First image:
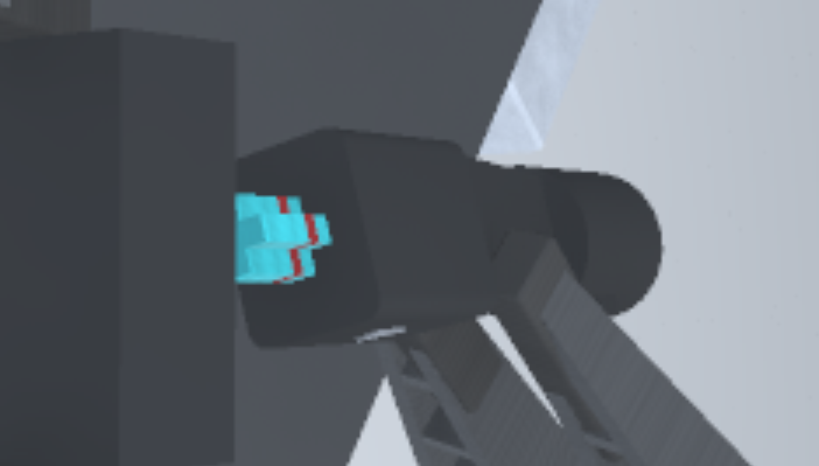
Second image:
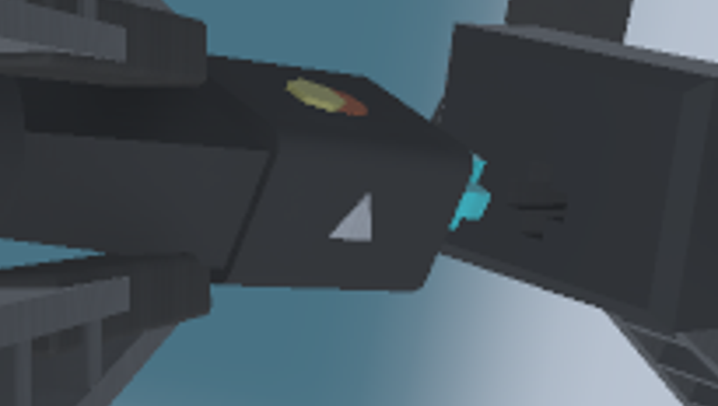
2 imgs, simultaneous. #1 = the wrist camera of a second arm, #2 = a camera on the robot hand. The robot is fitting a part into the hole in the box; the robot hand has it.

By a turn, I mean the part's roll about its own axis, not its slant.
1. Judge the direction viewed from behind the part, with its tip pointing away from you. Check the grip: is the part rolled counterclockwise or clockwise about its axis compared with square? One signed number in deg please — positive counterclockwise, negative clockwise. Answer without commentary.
-28

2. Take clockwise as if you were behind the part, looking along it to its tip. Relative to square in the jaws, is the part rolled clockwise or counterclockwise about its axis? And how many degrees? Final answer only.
28 deg clockwise

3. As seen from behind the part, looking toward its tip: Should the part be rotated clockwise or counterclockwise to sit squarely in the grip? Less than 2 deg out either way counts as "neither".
Counterclockwise

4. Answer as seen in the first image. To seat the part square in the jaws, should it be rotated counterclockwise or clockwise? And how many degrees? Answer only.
28 deg clockwise
